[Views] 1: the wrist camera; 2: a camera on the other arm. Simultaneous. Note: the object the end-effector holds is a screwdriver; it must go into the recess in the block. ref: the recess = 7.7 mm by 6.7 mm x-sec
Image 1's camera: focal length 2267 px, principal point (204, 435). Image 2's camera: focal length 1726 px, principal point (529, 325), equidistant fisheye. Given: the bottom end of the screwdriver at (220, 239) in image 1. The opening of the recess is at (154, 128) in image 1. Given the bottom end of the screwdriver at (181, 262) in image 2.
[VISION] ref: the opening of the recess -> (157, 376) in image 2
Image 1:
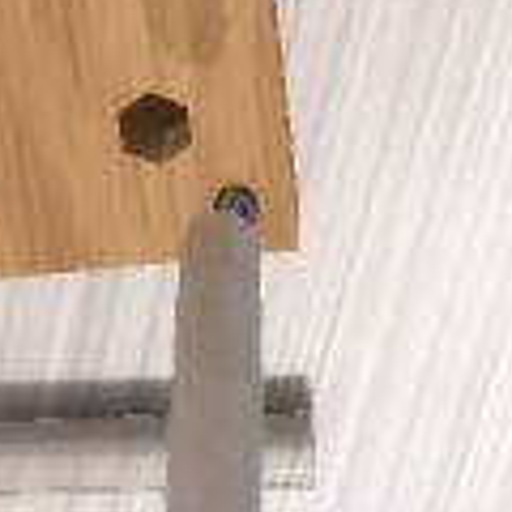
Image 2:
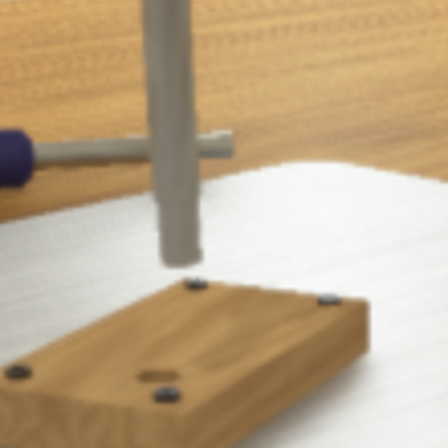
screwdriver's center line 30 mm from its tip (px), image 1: (214, 444)
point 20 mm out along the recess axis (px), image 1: (141, 222)
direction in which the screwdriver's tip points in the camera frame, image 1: [0.02, -0.59, 0.80]
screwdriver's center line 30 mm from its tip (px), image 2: (168, 63)
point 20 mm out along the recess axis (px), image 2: (152, 249)
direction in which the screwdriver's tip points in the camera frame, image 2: [0.00, 0.93, 0.37]
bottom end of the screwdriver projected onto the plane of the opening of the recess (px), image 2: (186, 386)
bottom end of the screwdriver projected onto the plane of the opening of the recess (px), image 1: (226, 147)

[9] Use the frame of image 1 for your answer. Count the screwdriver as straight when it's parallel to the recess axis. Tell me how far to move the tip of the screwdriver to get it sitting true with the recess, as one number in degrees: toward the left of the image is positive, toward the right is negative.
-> -2°

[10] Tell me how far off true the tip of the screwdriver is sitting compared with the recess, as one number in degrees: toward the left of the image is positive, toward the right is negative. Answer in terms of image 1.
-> 2°

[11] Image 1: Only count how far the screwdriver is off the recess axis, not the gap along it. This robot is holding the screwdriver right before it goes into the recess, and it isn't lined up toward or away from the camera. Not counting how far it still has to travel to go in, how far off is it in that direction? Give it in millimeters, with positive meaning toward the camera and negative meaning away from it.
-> -1.1 mm

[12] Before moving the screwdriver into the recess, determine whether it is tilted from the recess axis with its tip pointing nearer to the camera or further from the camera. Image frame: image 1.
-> nearer

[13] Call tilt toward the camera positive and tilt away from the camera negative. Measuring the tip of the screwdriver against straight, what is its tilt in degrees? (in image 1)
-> +5°

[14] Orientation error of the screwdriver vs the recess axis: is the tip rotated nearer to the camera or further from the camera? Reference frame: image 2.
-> further

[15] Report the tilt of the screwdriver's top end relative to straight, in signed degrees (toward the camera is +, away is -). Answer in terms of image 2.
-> +5°
